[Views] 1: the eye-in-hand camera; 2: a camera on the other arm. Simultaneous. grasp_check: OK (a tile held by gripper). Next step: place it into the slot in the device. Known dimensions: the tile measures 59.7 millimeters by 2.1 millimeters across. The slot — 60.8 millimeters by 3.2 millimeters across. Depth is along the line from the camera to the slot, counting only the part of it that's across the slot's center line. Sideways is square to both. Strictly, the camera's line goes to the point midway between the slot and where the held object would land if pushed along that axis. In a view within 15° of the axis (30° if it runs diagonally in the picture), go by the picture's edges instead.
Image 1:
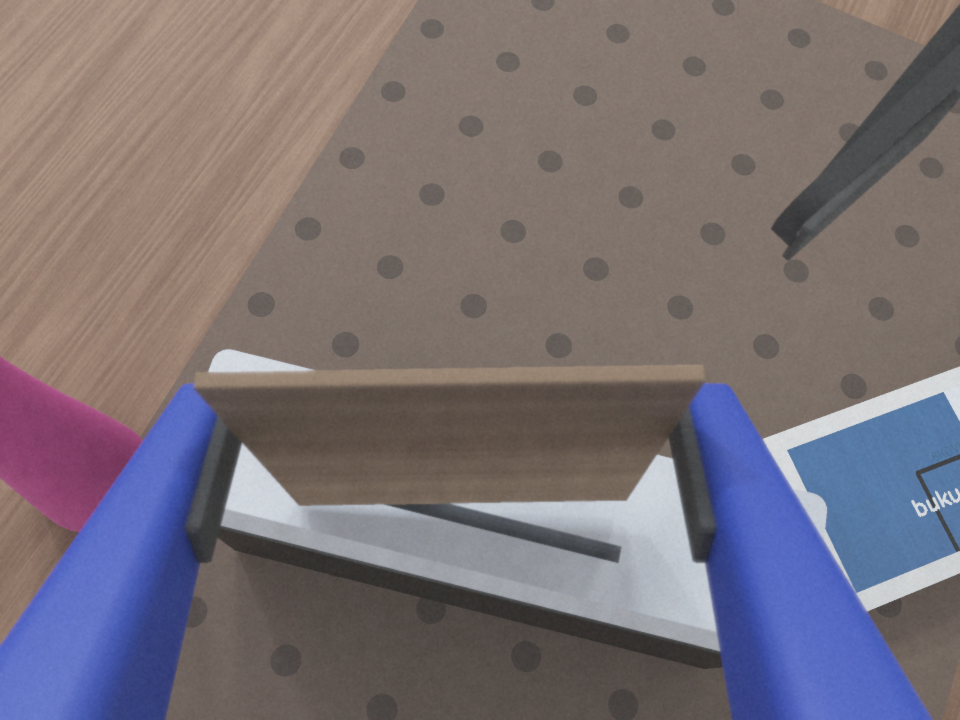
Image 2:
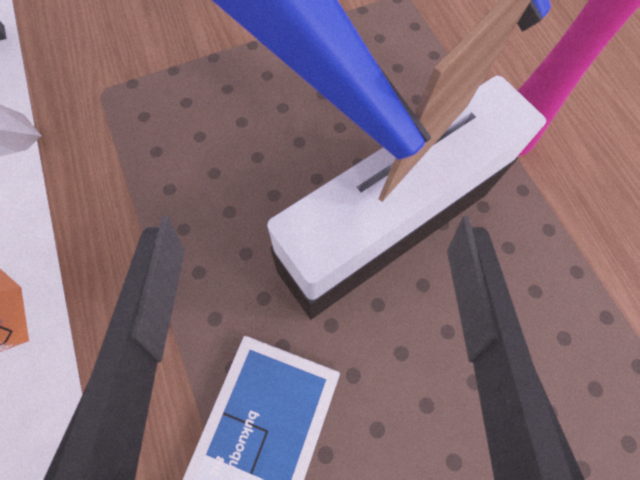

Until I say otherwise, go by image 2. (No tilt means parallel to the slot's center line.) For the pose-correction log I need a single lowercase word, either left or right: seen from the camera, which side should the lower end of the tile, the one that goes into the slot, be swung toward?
right
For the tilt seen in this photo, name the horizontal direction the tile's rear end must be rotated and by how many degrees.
Left, 2°
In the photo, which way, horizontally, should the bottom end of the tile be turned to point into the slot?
Right
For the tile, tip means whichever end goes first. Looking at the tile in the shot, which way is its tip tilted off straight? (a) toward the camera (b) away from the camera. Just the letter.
a
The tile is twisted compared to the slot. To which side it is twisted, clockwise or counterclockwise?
Counterclockwise
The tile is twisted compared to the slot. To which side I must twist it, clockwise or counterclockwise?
Clockwise
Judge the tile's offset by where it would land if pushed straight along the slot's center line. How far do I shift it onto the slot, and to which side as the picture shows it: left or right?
2 mm to the left
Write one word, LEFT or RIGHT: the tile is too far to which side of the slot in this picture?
RIGHT
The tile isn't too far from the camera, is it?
No, it isn't.
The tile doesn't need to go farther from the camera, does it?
Yes, it does.
